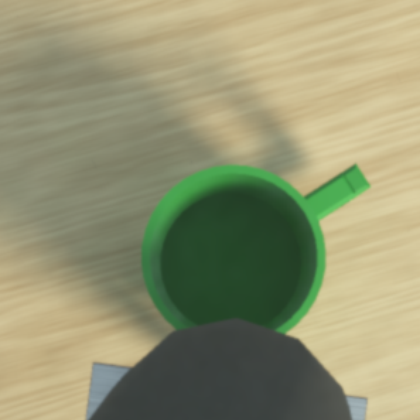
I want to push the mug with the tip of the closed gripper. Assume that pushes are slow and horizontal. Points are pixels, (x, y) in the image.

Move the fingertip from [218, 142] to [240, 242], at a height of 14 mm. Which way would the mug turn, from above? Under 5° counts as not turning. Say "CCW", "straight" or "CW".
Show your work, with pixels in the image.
In the image, it goes mostly down.
The center of mass is at [243, 253].
The push's line passes through the center of mass.
Pushing down, through the center of mass, slides it with almost no turn.
Answer: straight
